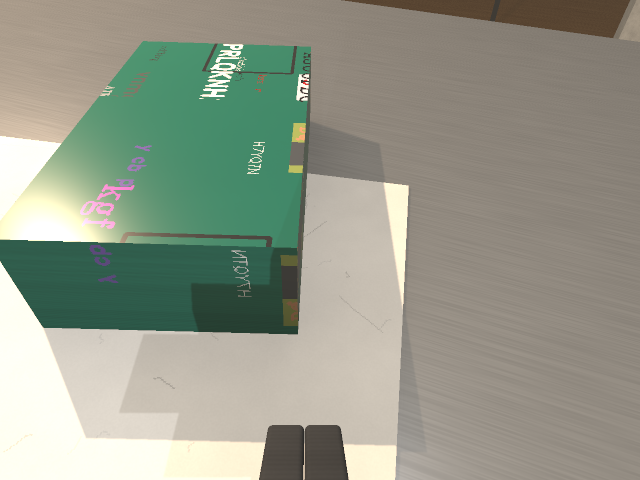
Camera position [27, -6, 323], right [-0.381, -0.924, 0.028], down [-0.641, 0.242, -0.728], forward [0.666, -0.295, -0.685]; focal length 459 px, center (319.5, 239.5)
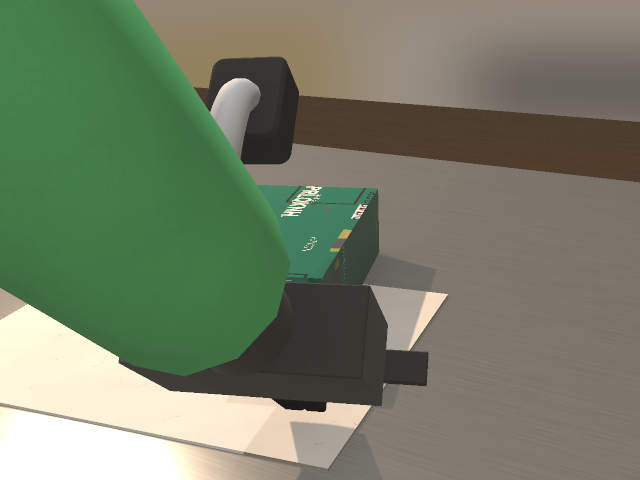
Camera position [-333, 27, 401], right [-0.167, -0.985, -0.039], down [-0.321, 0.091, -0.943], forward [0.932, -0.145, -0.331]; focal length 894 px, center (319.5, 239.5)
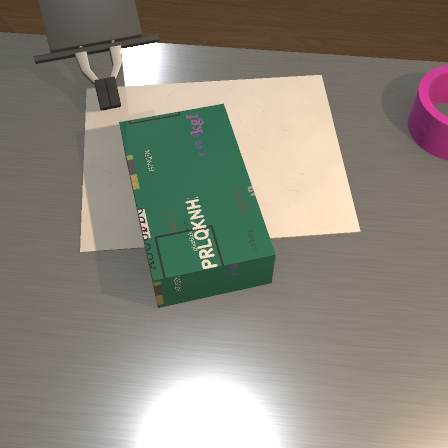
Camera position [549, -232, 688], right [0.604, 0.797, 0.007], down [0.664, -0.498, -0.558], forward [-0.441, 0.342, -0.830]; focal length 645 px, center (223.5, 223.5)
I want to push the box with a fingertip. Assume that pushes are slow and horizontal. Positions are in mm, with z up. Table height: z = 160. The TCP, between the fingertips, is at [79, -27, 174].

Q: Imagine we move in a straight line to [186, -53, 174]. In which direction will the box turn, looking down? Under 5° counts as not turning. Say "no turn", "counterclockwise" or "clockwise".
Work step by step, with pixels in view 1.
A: The push goes from [304, 464] to [275, 229].
In view 1, it goes mostly up.
The center of mass is at [204, 158]. Projected to the push's height, it's at [207, 175].
The push's line passes right of the center of mass.
Pushing up, right of the center of mass, turns it counterclockwise.
Answer: counterclockwise
